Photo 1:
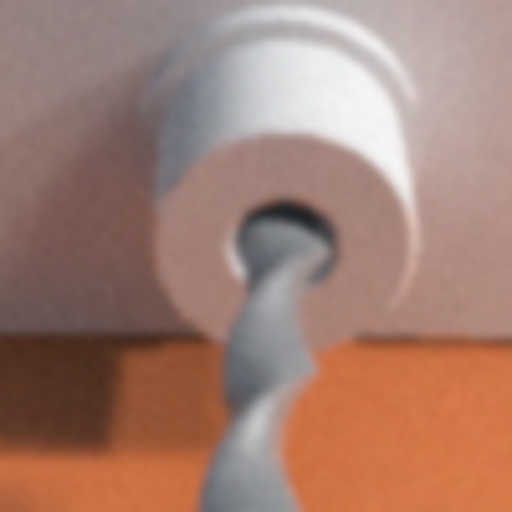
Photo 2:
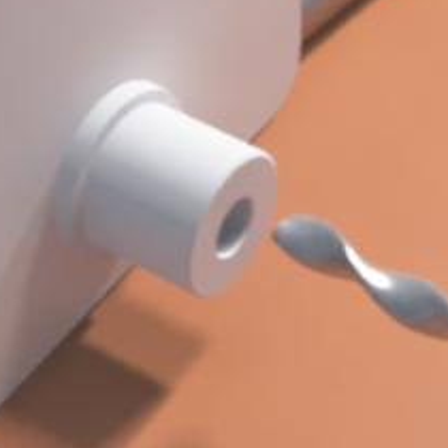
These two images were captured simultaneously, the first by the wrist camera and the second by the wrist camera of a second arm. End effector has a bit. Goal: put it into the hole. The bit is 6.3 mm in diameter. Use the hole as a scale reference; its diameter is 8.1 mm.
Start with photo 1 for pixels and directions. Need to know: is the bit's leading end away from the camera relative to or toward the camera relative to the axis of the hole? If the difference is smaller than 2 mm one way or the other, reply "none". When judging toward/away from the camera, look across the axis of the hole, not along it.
Toward
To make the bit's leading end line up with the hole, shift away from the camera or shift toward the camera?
Away
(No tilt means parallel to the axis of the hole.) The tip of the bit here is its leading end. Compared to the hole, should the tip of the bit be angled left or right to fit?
Left.
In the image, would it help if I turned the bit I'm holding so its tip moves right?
No
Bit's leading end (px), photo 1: (287, 241)
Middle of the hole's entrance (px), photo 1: (284, 247)
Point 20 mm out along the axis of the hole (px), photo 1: (291, 388)
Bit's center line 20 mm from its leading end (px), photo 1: (266, 392)
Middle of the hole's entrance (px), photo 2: (235, 227)
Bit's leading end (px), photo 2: (285, 226)
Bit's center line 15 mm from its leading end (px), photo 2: (380, 283)
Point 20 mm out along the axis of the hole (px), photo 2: (364, 290)
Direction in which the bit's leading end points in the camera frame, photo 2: [-0.79, -0.50, 0.34]
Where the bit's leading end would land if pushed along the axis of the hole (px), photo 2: (233, 201)
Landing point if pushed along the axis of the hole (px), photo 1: (284, 190)
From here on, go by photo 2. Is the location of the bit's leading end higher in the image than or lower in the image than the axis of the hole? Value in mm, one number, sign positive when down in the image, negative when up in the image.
-2.9
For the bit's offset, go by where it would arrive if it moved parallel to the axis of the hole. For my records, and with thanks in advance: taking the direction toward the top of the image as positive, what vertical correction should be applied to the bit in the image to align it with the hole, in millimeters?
-2.9 mm
